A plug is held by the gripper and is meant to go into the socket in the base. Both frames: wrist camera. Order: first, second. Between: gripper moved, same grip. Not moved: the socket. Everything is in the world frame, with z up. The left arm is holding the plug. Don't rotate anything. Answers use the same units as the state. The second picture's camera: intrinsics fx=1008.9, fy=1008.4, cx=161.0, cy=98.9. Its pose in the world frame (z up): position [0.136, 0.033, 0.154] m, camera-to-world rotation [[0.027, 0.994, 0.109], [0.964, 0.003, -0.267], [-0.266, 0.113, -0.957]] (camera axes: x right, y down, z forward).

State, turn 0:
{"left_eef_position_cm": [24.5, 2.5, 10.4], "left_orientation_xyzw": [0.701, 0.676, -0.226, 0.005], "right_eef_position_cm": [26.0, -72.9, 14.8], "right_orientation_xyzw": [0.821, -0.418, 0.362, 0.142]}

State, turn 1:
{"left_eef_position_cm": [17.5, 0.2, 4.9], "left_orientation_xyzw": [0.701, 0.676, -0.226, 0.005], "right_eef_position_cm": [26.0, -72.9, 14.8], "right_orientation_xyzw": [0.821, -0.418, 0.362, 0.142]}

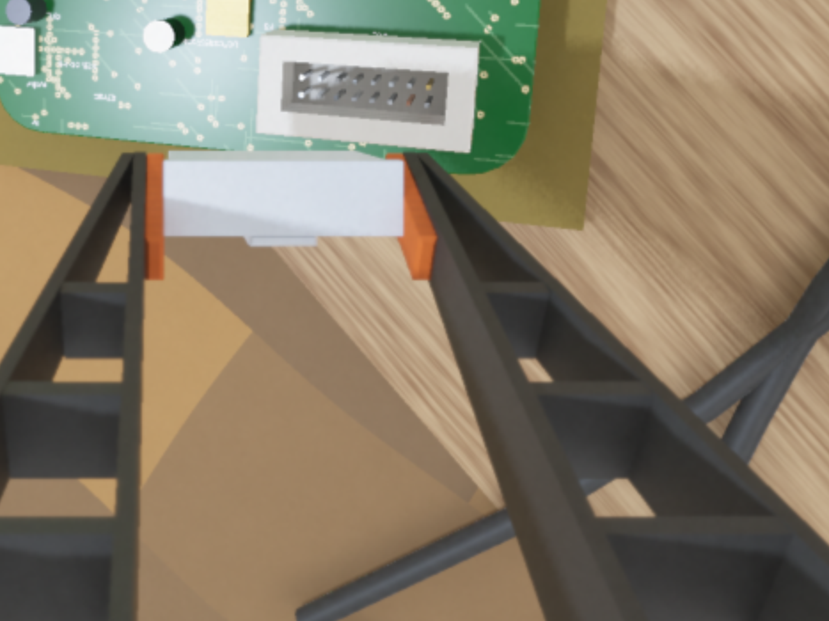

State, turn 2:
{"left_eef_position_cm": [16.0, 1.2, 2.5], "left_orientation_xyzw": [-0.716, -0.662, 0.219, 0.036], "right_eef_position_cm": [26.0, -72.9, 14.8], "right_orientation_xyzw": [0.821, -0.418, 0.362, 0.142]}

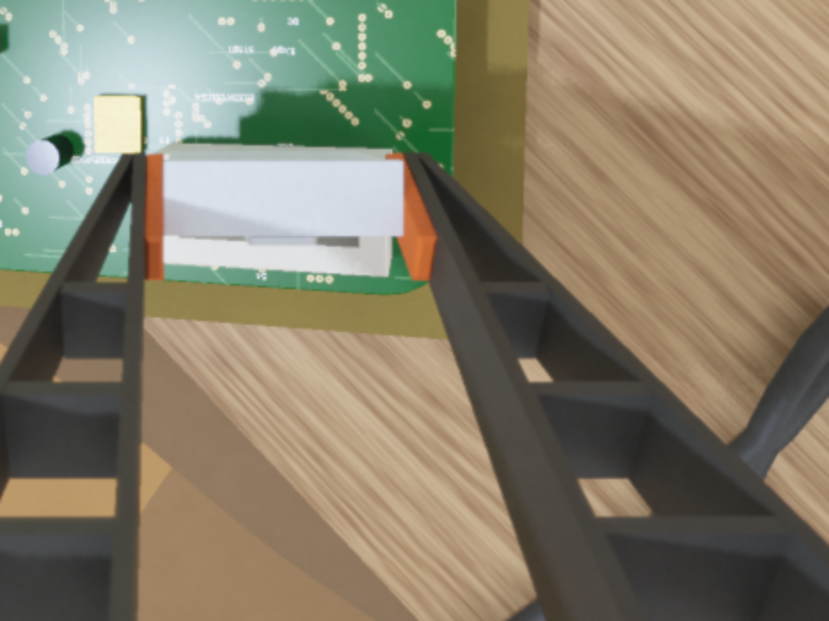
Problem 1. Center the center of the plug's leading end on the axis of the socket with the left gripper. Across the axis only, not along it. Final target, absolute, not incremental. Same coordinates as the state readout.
[16.6, 1.2, 2.5]
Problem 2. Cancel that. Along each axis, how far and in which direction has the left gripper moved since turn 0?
[-8.5, -1.3, -7.9]
